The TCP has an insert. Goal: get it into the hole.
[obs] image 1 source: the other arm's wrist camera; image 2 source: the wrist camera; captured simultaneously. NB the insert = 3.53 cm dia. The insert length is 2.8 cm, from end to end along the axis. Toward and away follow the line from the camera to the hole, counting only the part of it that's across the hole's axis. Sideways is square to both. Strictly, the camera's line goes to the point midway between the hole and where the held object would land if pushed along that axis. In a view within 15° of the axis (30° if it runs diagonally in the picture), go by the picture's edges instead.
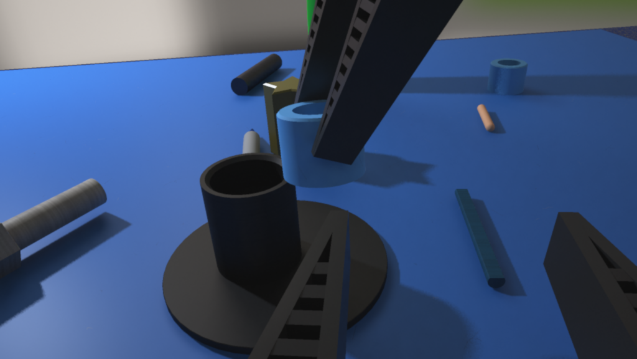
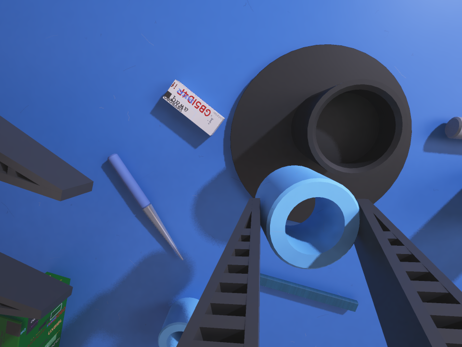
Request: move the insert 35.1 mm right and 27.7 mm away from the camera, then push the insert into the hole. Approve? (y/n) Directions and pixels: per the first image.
No. That move goes the wrong way. Swing the insert's rear end 8° towards the camera, pivoting on its leading end. Move the insert 35.1 mm left and 27.7 mm away from the camera. Then guide it straight in.
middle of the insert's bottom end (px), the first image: (324, 172)
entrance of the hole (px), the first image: (247, 173)
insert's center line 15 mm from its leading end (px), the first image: (321, 138)
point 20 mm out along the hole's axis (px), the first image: (241, 135)
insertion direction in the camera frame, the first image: [0.05, 0.87, 0.48]
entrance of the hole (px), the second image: (356, 130)
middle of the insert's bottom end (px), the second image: (292, 203)
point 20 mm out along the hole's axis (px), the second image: (376, 132)
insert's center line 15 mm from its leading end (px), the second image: (303, 214)
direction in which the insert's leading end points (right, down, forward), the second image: [-0.08, -0.21, 0.97]
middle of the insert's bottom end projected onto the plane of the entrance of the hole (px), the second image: (288, 196)
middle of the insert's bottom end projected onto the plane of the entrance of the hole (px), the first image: (325, 194)
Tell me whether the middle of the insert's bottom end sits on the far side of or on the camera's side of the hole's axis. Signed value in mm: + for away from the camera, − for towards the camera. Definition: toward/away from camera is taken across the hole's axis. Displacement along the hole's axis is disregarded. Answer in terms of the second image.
-9.2
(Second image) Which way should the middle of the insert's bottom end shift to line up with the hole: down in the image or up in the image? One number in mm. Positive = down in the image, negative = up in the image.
-43.7
